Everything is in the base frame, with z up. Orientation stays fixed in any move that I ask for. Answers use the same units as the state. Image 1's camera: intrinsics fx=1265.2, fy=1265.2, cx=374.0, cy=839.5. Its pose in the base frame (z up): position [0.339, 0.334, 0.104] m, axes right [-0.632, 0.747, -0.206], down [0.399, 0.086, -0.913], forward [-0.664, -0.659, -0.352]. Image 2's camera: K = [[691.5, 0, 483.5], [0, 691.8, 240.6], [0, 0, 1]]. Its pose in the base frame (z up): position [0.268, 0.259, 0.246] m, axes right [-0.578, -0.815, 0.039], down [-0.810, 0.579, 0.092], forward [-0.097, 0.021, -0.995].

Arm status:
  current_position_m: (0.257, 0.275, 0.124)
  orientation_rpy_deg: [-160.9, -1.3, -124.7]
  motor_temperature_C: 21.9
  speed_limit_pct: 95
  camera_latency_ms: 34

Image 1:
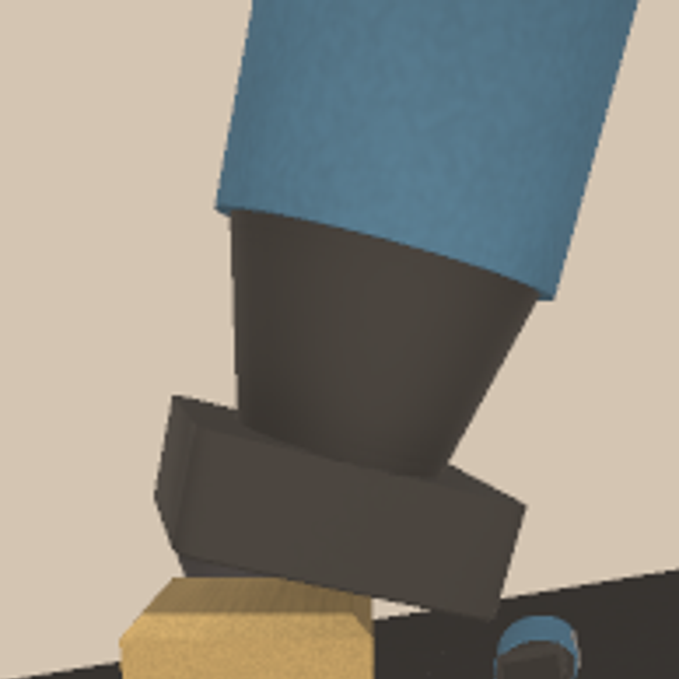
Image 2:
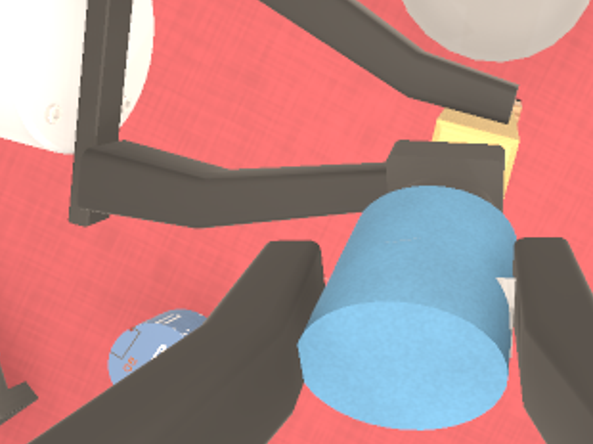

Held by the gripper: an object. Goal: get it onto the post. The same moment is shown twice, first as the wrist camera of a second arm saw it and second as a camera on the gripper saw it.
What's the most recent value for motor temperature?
21.9 C

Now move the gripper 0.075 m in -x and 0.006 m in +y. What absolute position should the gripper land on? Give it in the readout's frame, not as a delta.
(0.182, 0.281, 0.124)
